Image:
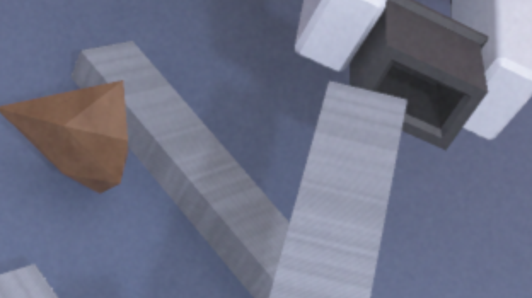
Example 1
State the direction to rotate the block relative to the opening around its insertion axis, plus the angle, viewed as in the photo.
clockwise, 16°
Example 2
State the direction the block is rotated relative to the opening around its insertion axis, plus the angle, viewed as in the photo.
counterclockwise, 16°
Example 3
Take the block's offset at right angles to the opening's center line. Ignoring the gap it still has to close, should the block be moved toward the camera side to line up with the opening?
No
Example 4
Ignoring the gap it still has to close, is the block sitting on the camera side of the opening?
Yes
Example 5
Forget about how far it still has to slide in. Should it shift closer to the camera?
No
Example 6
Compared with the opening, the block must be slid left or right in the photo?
Right
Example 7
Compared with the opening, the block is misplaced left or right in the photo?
Left
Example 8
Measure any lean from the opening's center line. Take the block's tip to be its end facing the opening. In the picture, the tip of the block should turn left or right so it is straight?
left
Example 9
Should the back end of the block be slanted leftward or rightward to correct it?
It should be slanted rightward.
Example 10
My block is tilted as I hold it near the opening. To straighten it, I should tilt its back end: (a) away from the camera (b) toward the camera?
b
